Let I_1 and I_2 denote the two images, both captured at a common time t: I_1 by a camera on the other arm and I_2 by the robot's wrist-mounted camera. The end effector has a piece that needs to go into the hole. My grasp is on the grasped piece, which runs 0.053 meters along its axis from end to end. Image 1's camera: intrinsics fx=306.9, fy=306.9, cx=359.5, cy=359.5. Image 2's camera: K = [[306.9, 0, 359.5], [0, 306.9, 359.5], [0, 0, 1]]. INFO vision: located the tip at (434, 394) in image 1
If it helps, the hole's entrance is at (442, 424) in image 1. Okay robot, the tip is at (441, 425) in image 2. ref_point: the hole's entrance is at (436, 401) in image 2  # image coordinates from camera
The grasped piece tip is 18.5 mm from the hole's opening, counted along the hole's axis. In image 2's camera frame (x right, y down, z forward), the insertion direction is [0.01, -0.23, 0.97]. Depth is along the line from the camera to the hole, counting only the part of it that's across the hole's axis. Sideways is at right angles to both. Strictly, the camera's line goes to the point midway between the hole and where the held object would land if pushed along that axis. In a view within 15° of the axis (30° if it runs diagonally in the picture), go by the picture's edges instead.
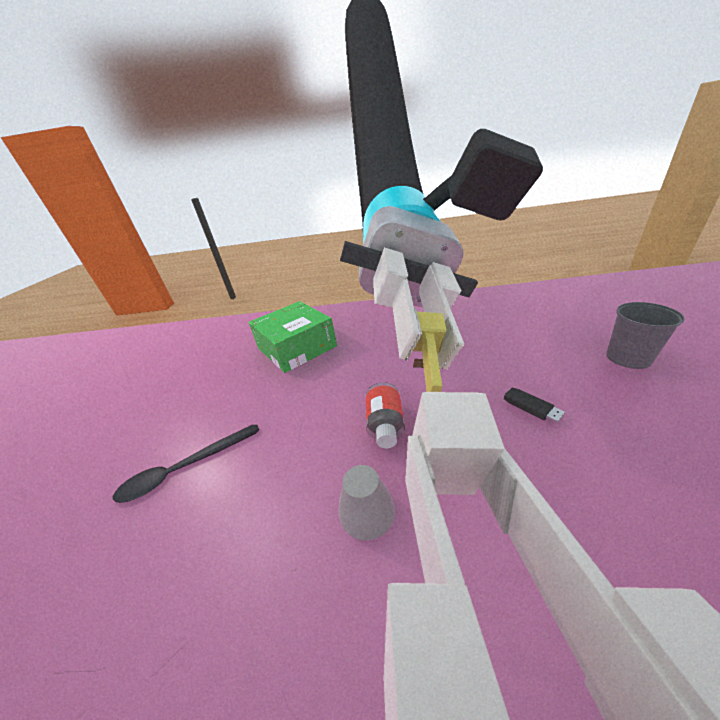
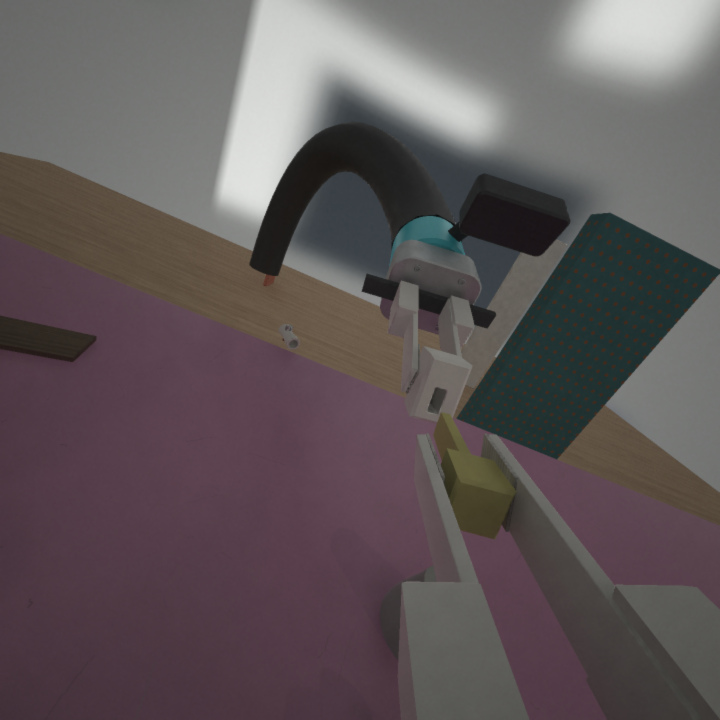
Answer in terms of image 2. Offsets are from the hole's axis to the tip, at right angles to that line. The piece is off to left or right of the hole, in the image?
Left
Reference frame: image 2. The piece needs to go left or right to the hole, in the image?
Right
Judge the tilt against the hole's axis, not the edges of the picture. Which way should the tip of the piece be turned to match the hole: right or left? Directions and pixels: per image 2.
Left
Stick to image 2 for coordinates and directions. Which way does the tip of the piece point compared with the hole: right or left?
Right
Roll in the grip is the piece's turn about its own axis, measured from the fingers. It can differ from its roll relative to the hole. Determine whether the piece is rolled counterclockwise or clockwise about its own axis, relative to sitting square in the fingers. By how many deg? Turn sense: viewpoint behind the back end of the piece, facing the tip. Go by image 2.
Clockwise, 14.4°
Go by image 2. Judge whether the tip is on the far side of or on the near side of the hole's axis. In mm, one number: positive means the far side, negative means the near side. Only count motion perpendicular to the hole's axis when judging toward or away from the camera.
2
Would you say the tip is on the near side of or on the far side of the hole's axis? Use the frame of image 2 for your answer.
Far side
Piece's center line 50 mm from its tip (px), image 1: (425, 326)
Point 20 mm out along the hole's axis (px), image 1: (434, 385)
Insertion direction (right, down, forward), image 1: [-0.02, 0.71, -0.71]
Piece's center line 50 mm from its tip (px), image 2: (474, 503)
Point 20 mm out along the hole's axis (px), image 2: (447, 418)
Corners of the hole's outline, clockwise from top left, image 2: (435, 387), (447, 390), (438, 415), (426, 411)
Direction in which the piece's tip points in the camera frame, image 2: [0.07, -0.24, 0.97]
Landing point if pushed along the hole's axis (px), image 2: (432, 408)
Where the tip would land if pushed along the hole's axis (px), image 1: (442, 430)
